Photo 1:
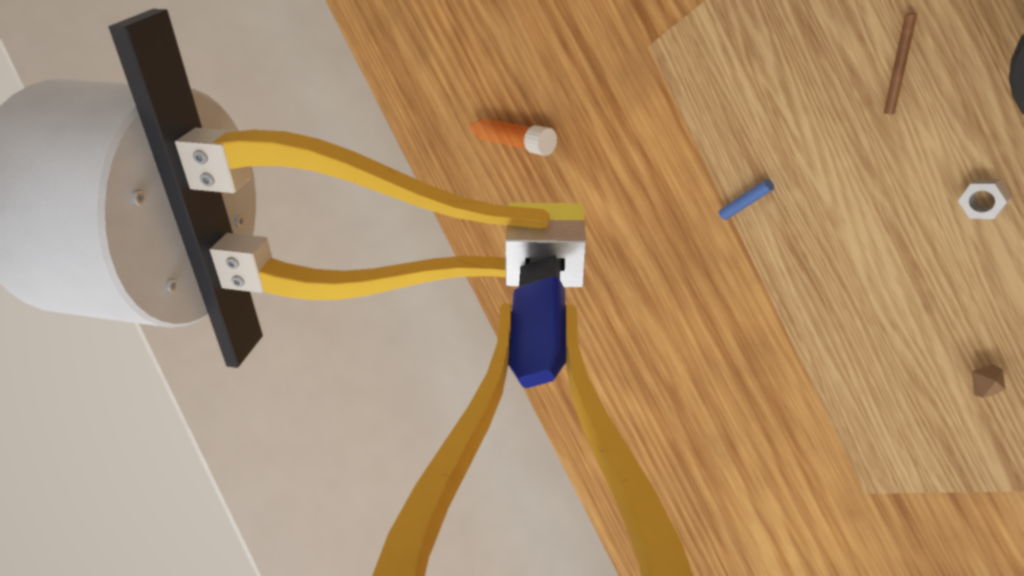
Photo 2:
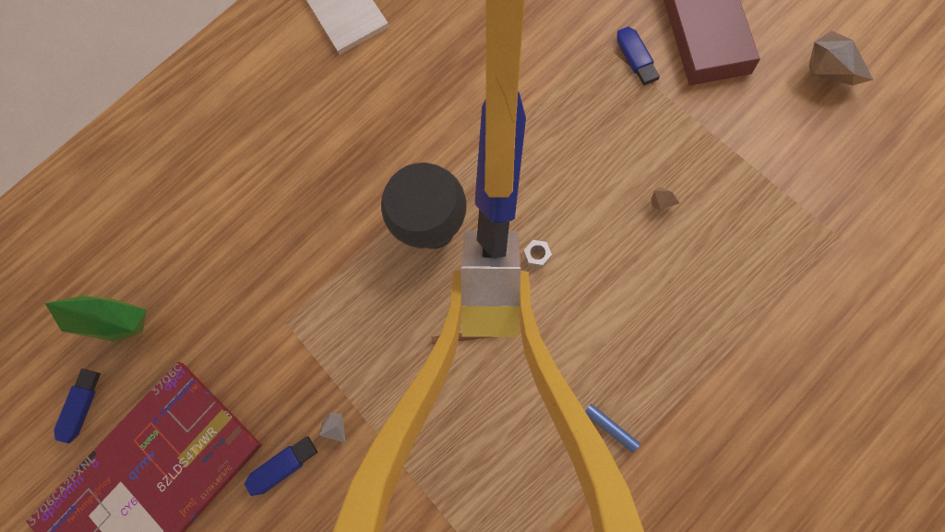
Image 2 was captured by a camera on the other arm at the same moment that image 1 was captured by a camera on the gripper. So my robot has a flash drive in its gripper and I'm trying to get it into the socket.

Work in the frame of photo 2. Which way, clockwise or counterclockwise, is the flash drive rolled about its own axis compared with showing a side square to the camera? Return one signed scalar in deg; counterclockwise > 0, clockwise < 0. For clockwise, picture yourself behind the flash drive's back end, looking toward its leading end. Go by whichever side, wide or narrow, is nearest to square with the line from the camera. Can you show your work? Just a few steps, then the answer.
Across its leading end, its midline runs from (484, 249) to (497, 247)
Square to the camera, that would run from (483, 247) to (498, 249)
So it's rolled about 27° counterclockwise
So: +27
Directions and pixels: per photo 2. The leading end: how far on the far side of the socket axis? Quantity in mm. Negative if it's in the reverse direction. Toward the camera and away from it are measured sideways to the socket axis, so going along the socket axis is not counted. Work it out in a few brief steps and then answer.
Photo 2: leading end at (490, 248), socket at (491, 247)
Photo 1: leading end at (540, 265), socket at (545, 264)
Let g be the gap along the axis, d the offset away from photo 2's camera, and s the offset to the right in photo 2
s ≈ 0.0 mm
In photo 2 it looks -0.3 mm out along the axis: 0.89 g + 0.45 d = -0.3
In photo 1 it looks -1.6 mm across the axis (right is positive): 1.0 d - 0.02 s = -1.6
Solving: g = 0.5 mm, d = -1.6 mm
So: -1.6
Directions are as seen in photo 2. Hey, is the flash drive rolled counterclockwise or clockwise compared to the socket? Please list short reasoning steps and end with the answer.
Across its leading end, its midline runs from (484, 249) to (497, 247)
Matched to the socket, that would run from (483, 248) to (498, 249)
So it's rolled about 25° counterclockwise
So: Counterclockwise
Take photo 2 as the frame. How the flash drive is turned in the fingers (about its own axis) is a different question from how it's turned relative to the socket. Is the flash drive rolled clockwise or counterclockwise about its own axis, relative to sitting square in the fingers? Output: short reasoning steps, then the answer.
Across its leading end, its midline runs from (484, 249) to (497, 247)
Square in the fingers, that would run from (483, 248) to (498, 249)
So it's rolled about 25° counterclockwise
So: Counterclockwise
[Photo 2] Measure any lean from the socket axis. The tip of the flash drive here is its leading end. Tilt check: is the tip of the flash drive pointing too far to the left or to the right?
left
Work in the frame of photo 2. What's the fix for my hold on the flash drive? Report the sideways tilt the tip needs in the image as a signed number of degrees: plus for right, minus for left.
4°
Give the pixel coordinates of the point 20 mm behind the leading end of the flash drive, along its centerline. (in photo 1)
(538, 308)
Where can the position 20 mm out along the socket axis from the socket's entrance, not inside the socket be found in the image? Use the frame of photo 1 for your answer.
(544, 303)
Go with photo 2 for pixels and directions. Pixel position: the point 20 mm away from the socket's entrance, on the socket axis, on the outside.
(491, 185)
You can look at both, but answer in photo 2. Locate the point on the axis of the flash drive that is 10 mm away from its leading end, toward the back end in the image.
(493, 218)
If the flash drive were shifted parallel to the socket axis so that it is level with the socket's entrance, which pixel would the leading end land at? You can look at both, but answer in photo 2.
(490, 250)
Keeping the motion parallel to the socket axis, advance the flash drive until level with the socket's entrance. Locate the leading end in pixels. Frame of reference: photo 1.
(540, 264)
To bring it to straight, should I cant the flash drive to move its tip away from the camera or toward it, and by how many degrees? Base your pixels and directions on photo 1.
Tip away from the camera, 4°
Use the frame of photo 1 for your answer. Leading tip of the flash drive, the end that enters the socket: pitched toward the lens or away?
Toward the lens
